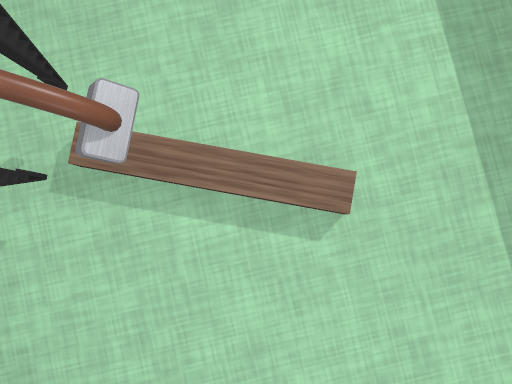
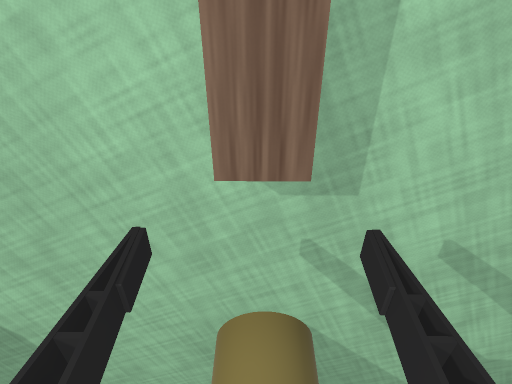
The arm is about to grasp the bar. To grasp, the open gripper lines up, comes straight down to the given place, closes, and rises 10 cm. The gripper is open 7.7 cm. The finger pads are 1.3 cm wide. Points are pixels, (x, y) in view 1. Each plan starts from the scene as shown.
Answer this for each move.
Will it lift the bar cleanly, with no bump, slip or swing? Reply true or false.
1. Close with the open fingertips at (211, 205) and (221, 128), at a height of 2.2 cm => true
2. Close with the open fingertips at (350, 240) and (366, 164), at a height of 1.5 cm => false
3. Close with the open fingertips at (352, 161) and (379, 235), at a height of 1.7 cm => false
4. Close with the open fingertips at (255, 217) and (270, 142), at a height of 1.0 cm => true
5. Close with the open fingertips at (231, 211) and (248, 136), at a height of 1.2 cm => true
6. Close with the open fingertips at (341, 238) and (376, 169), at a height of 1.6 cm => false
